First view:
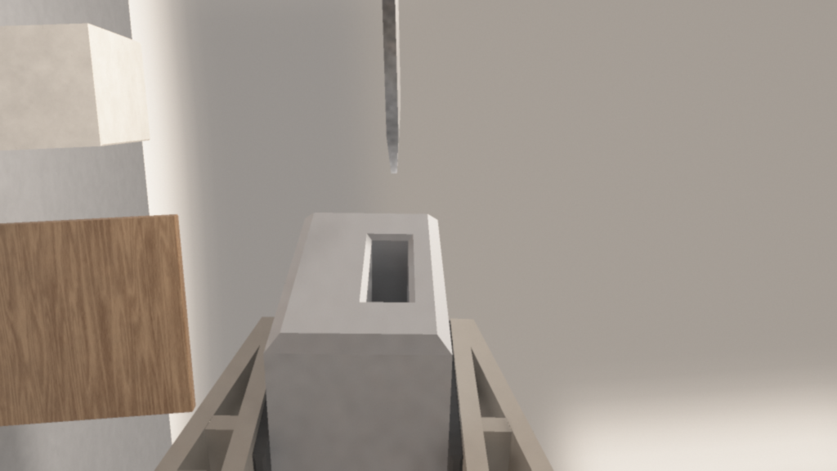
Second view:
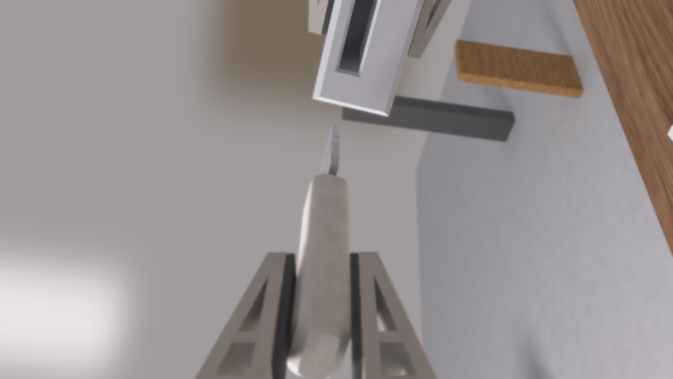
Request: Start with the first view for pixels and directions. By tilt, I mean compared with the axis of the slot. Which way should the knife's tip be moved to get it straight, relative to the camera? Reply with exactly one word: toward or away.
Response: toward
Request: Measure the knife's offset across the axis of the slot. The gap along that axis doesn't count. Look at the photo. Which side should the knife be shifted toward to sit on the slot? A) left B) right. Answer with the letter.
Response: A
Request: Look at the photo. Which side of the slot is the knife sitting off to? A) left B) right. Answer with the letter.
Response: B
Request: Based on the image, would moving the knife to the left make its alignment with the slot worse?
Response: No
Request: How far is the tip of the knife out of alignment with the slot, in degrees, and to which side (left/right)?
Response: 2 degrees, right
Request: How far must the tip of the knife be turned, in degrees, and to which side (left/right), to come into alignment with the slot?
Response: 2 degrees, left
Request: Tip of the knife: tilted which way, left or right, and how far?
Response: 2° to the right
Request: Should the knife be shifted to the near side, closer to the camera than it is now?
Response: Yes
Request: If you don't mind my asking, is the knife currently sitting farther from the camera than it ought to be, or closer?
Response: farther
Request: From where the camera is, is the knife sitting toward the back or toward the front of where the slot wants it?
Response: back
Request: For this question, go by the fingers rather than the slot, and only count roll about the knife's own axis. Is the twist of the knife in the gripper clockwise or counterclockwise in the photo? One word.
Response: clockwise
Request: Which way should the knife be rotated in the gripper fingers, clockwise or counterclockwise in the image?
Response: Counterclockwise
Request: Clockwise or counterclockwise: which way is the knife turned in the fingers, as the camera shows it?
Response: clockwise
